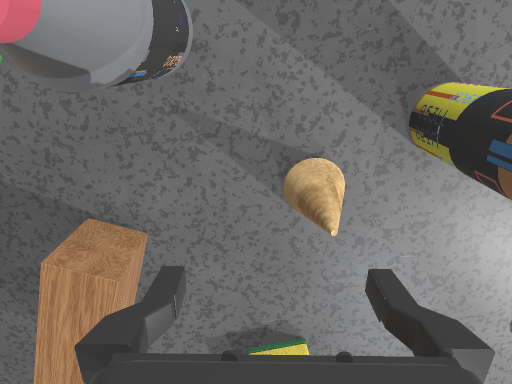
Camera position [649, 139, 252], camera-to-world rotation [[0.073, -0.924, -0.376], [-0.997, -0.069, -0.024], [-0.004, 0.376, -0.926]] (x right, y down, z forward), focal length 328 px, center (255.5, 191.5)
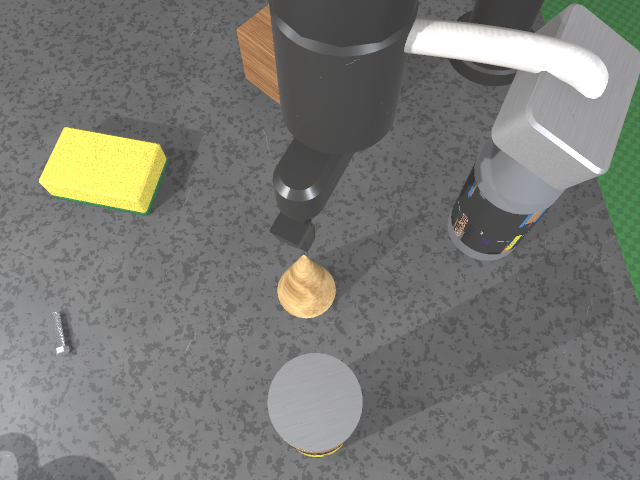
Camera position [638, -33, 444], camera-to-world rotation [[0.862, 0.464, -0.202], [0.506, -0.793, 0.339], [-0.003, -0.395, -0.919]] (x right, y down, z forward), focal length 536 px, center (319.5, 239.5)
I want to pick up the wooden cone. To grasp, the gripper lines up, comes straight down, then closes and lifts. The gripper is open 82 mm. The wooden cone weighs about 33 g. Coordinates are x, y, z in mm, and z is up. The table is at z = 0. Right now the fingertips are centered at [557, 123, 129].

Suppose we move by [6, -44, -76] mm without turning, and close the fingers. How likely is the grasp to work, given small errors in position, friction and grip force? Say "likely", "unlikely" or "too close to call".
too close to call

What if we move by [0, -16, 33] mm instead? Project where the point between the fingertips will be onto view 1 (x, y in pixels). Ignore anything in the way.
[325, 338]

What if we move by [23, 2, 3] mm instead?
[275, 238]

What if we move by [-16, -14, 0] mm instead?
[302, 307]

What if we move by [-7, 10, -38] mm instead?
[253, 246]

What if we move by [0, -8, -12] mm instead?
[291, 264]

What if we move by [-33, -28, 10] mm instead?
[330, 354]

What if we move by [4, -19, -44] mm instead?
[305, 228]
